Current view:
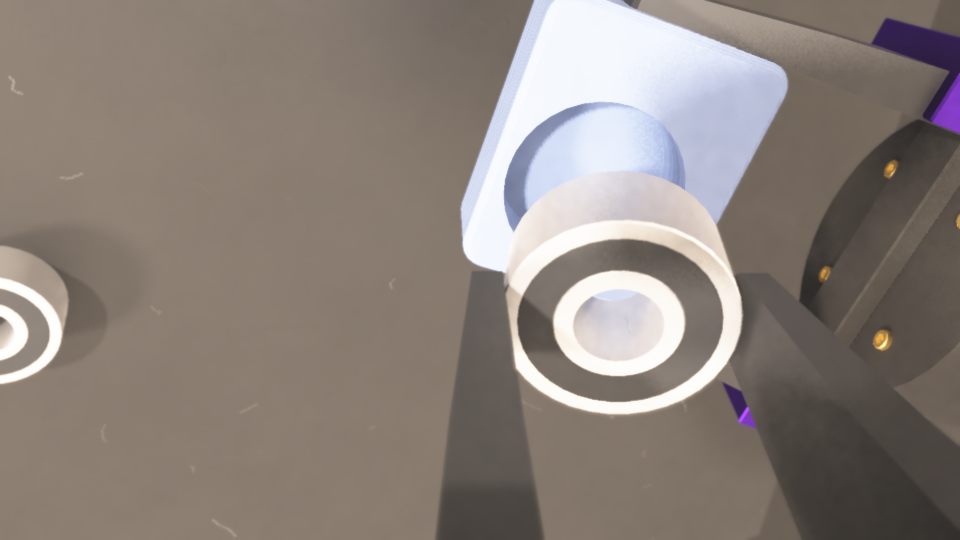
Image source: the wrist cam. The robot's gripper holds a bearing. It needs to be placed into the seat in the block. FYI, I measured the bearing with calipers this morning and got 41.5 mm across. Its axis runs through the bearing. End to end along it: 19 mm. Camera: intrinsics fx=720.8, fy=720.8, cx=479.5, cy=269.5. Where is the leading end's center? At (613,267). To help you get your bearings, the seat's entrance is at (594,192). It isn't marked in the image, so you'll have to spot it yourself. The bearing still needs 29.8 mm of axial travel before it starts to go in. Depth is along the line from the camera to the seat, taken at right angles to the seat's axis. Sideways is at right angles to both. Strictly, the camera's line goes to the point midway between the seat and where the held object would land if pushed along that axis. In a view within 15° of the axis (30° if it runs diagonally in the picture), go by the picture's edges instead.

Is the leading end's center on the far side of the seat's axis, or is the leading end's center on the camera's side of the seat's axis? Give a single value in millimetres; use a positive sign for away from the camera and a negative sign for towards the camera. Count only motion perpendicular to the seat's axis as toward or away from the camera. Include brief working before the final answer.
Leading end at (613,267), seat at (594,192)
Gap along the axis ≈ 29.8 mm
Pushed straight in, it lands at (586,208)
Its miss has a component of 11.0 px away from the camera
Scale that way ≈ 3.92 px/mm
Offset = 11.0 / 3.92 = 2.8 mm
=> 2.8

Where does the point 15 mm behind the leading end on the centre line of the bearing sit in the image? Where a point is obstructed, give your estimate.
(617,312)

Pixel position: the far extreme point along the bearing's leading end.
(650,344)

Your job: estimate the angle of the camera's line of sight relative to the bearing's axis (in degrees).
32 degrees

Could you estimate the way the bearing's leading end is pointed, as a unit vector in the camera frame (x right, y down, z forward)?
[0.11, -0.53, 0.84]

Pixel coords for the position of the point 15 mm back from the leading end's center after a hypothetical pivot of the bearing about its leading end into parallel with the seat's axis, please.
(630,306)

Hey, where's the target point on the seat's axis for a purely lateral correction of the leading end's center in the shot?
(623,249)

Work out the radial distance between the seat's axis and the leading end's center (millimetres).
4.3 mm
